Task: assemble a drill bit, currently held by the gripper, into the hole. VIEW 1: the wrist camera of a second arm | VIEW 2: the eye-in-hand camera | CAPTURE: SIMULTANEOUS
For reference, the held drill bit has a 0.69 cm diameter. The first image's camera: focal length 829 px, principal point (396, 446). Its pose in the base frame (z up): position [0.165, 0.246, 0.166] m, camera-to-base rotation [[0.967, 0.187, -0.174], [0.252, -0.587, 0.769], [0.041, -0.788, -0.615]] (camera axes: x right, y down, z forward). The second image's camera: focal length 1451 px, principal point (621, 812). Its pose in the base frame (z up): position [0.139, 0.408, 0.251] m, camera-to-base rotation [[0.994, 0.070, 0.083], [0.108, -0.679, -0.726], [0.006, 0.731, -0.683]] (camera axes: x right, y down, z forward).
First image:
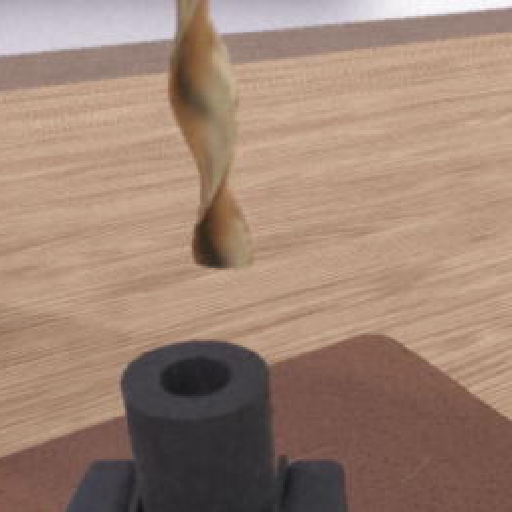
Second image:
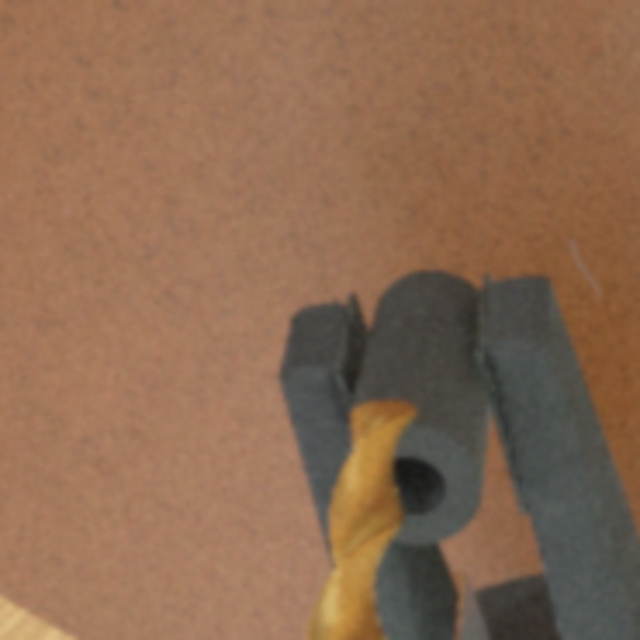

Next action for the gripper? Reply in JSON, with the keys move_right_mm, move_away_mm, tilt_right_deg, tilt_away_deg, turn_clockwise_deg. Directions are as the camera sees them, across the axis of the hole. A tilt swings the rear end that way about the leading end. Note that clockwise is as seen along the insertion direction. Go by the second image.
{"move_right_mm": 4.0, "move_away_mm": 12.9, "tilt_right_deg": -1, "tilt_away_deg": -4, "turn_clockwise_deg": 0}
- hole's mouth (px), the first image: (195, 376)
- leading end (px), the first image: (223, 262)
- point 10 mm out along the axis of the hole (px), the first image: (184, 293)
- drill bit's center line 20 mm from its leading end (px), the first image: (201, 82)
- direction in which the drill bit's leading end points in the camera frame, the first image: [-0.03, 0.74, 0.67]
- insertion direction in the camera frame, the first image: [-0.04, 0.79, 0.61]
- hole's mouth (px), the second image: (410, 486)
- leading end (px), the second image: (384, 413)
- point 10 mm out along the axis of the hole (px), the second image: (401, 541)
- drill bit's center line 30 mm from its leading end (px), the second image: (350, 621)
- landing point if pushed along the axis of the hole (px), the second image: (391, 376)
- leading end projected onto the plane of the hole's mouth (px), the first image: (228, 316)
